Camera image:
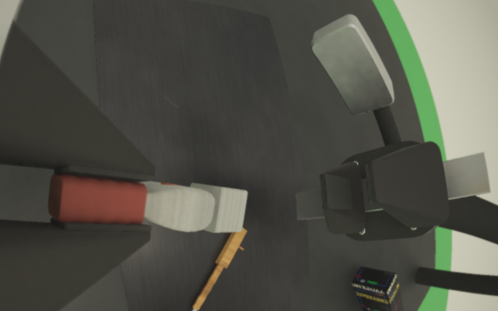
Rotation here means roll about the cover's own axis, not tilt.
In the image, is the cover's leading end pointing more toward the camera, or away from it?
away

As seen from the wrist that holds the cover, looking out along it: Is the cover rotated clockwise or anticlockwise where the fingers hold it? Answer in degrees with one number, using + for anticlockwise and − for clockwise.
-6
